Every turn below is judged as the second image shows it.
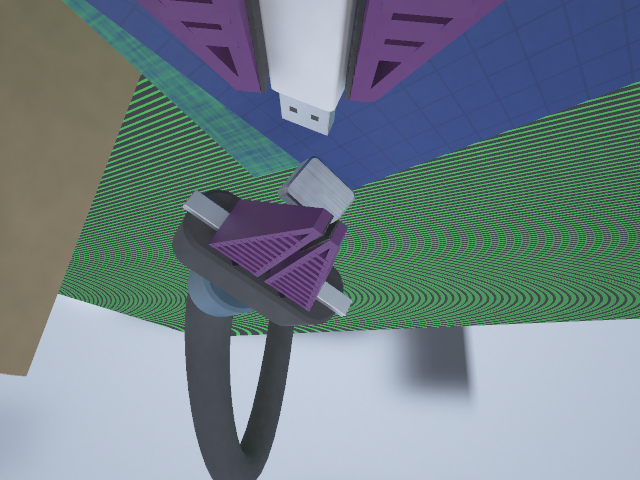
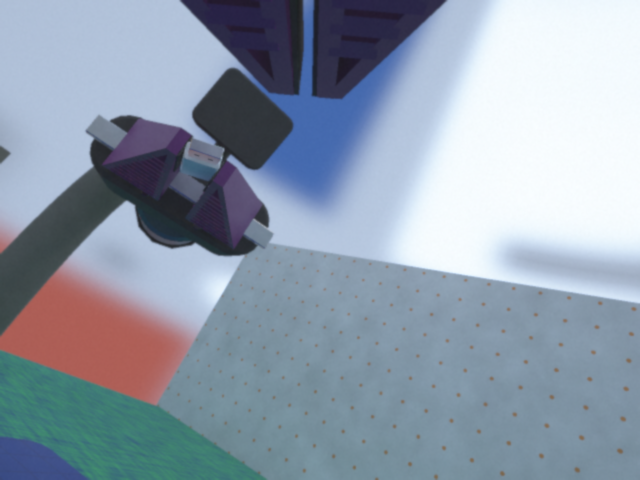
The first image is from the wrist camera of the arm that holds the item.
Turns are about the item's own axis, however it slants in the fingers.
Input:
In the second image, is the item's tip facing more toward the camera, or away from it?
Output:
toward
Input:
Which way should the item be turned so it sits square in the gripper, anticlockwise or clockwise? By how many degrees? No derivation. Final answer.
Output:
18° clockwise
